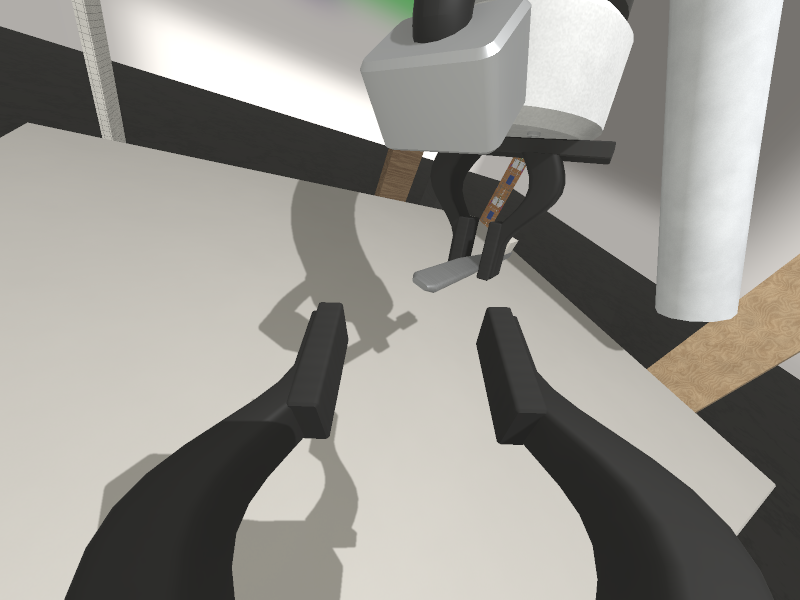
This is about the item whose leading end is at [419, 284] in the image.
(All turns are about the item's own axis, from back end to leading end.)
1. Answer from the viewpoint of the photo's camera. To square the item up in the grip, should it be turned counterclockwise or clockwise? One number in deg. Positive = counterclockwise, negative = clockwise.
18.5

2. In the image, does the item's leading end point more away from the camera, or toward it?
Toward

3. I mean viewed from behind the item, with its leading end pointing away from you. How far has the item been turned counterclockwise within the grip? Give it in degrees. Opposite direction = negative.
18.5
